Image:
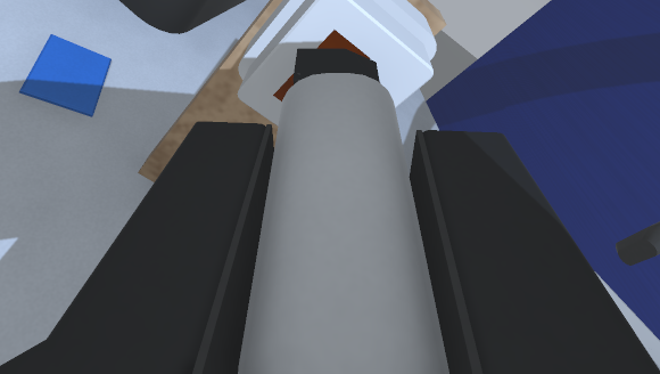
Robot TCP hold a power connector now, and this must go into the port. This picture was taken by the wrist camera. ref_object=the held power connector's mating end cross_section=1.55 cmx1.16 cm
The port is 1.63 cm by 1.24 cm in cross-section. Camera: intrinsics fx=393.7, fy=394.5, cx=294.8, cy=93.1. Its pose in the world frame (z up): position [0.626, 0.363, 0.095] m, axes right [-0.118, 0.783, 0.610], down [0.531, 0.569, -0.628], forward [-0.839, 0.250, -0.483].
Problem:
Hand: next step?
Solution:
Swing the power connector's back end 2.5 deg left and 4.2 deg towards the camera, pivoting on its tip. Roll it 40.3 deg clockwise, as seen from its back end. Shift the power connector 1.0 mm left and 1.5 mm away from the camera. Then guide it straight in.
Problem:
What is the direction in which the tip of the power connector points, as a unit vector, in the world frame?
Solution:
[-1.00, -0.08, 0.03]
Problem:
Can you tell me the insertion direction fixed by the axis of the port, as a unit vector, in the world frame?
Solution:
[-1.00, 0.00, 0.00]
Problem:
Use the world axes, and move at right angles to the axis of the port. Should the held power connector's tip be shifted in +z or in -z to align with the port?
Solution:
-z
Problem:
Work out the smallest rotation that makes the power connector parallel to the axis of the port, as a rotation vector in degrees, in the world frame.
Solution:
[0, -2, -5]
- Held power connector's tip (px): (336, 90)
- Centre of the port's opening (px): (330, 86)
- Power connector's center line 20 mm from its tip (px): (337, 190)
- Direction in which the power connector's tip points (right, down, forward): [0.07, -0.59, 0.80]
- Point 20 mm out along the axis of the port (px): (323, 168)
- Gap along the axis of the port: 3.7 mm
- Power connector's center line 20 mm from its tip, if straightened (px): (331, 181)
